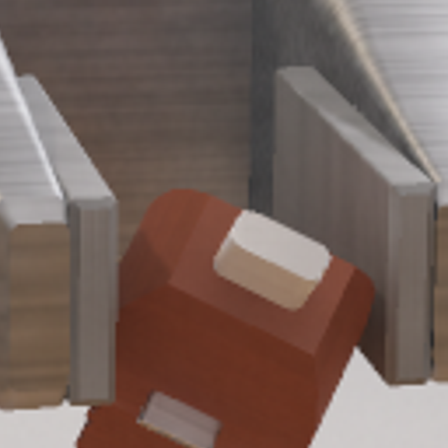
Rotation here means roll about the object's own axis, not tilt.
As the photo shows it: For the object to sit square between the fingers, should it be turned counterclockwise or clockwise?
counterclockwise
